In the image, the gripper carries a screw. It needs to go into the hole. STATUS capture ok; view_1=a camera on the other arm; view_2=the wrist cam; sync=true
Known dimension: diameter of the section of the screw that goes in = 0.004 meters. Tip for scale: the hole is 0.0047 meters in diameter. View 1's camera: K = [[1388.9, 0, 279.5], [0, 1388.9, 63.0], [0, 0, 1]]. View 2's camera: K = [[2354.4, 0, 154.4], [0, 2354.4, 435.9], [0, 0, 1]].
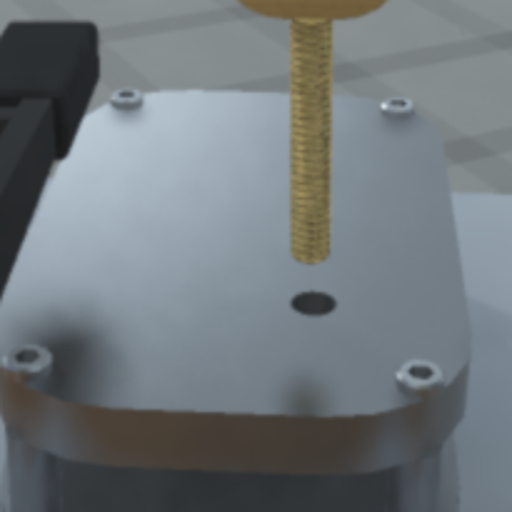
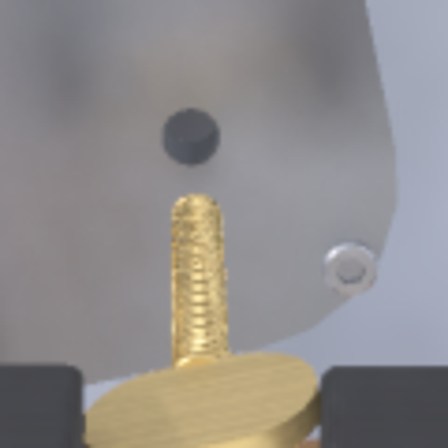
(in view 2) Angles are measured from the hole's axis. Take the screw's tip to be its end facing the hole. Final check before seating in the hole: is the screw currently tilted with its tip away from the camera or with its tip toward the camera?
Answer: It is tilted with its tip 6° toward the camera.
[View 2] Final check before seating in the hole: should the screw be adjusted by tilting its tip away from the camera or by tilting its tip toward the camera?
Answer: It should be adjusted by tilting its tip 6° away from the camera.
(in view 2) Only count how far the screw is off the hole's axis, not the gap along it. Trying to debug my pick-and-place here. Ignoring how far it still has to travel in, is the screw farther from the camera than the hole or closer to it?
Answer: Farther
